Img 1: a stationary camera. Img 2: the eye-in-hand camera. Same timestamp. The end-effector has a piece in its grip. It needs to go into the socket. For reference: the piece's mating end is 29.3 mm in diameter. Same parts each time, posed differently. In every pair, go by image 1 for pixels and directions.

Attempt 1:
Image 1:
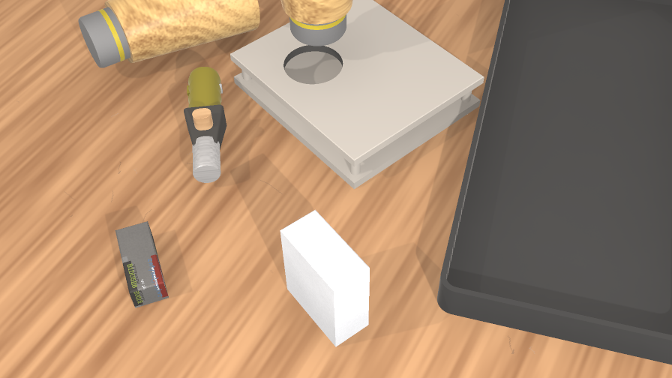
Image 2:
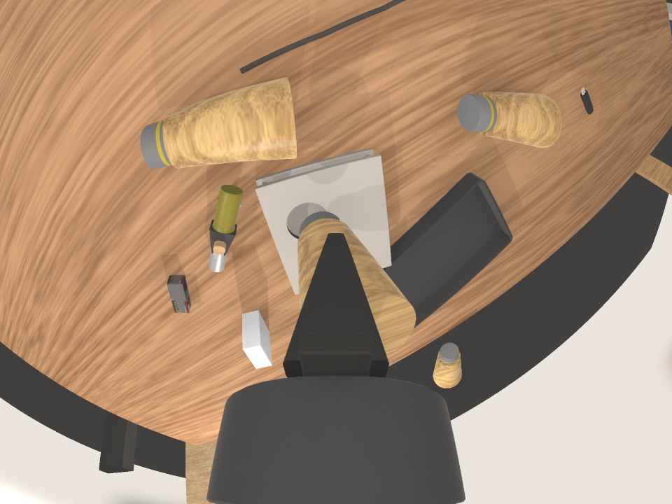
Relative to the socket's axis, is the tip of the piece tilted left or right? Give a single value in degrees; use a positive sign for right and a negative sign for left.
0

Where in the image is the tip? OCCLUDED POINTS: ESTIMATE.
(318, 28)

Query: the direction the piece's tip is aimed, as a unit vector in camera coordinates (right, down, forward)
[0.02, 0.64, 0.77]

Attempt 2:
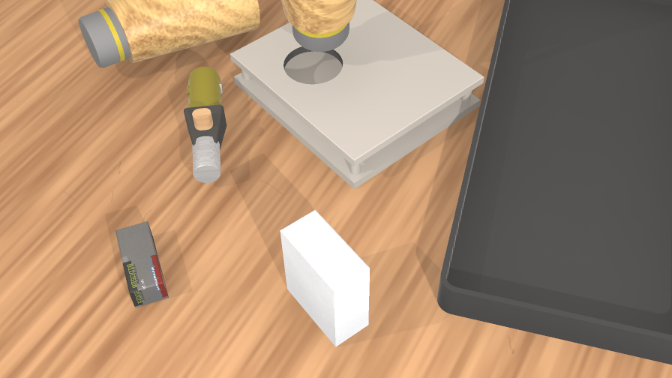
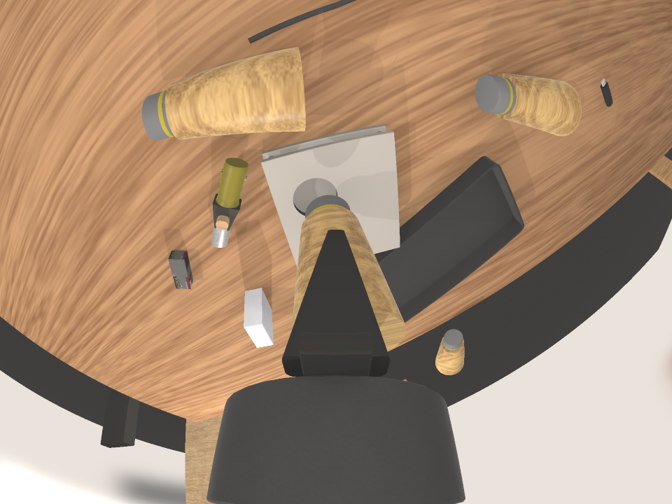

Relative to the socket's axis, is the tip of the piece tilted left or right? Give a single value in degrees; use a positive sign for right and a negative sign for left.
0

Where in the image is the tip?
(321, 31)

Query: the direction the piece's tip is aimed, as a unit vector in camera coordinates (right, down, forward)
[0.02, 0.54, 0.84]

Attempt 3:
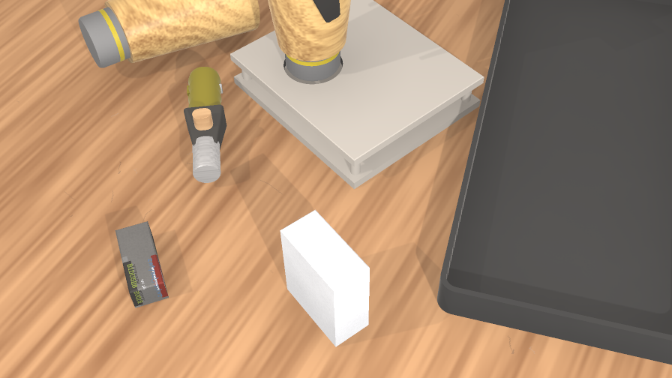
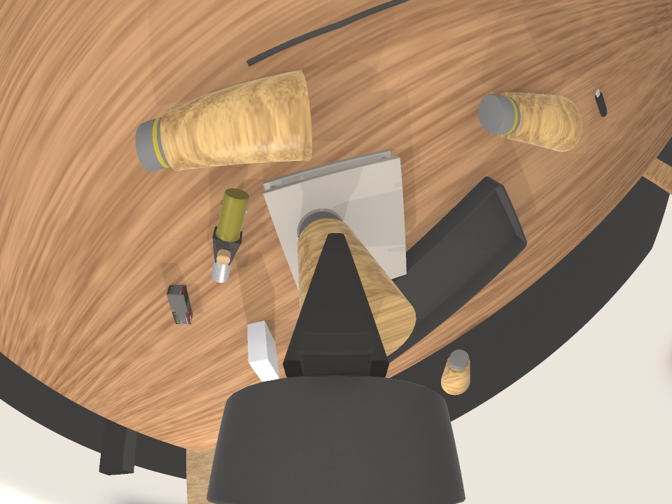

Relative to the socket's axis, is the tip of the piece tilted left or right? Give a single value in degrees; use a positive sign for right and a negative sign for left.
0

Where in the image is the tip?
(313, 63)

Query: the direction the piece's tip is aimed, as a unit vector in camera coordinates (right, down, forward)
[0.02, 0.64, 0.77]

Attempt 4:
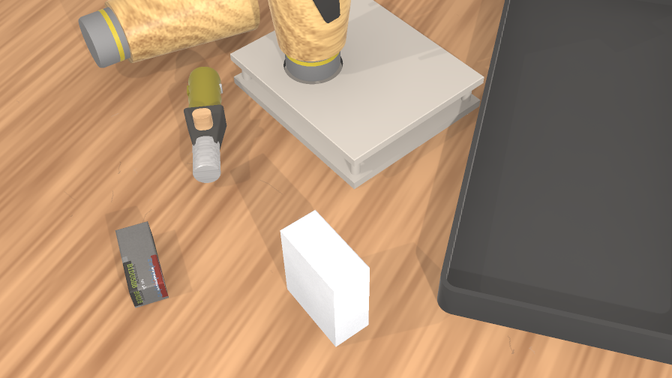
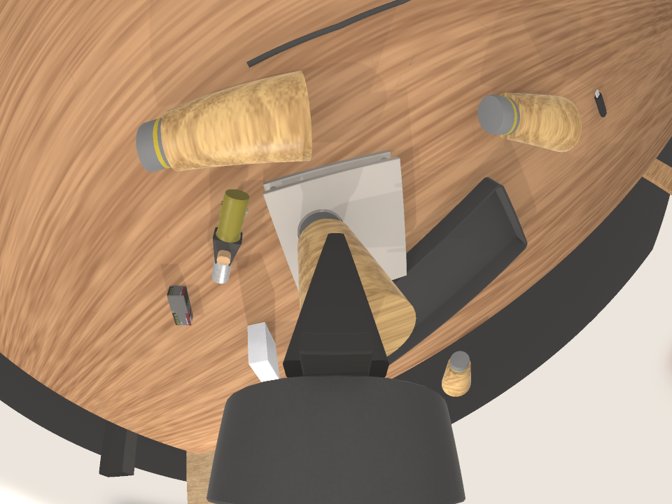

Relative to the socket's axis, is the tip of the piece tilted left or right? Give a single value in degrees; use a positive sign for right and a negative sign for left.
0

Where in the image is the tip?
(313, 63)

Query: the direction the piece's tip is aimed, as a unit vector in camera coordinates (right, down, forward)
[0.02, 0.64, 0.77]

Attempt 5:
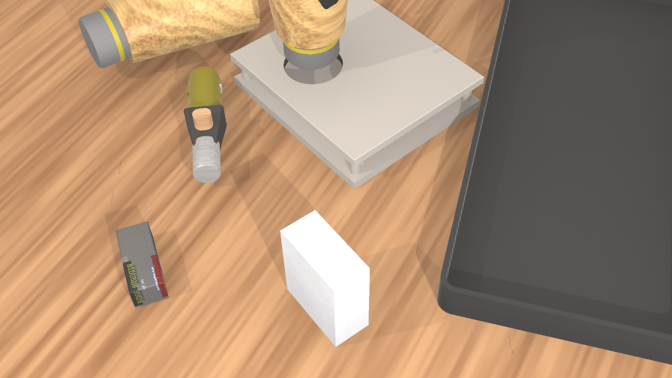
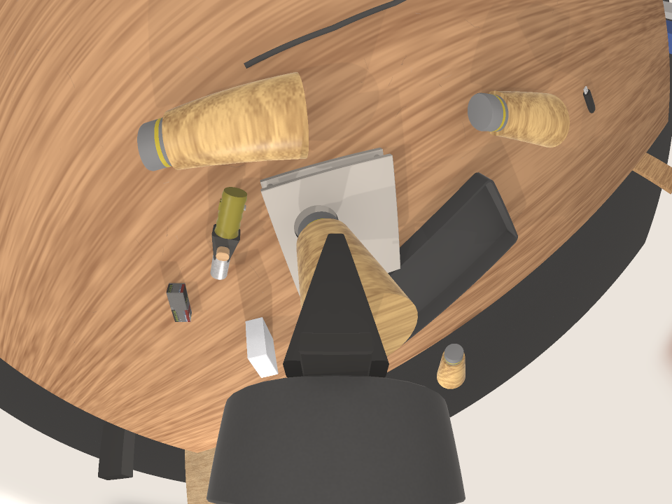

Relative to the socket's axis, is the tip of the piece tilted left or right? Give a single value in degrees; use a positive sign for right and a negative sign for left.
0

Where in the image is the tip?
(311, 51)

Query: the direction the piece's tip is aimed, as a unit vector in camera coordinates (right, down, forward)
[0.02, 0.64, 0.77]

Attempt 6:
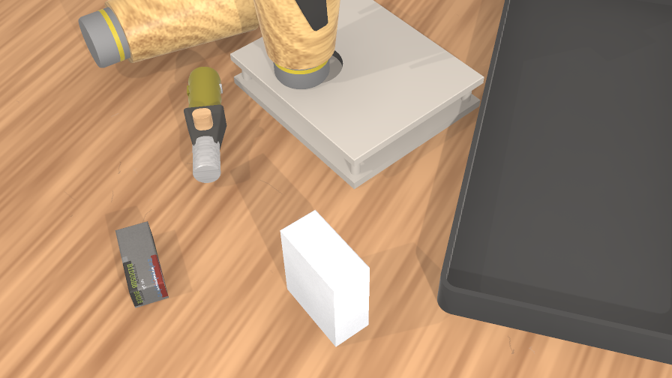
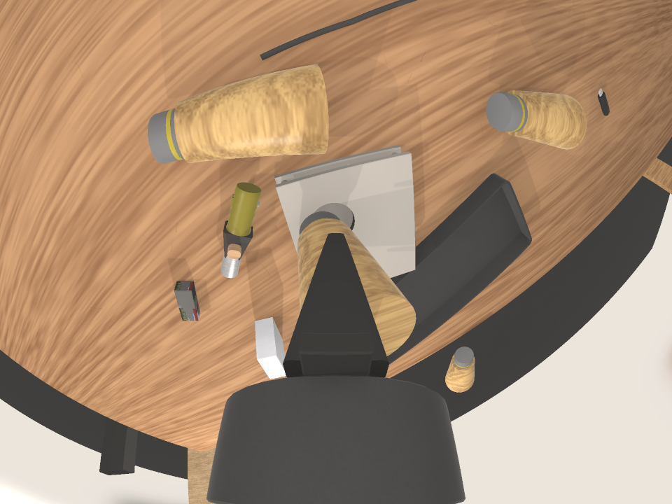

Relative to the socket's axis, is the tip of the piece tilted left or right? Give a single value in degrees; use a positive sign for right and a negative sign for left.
0

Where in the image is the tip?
(302, 71)

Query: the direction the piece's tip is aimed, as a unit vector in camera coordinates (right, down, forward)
[0.02, 0.64, 0.77]
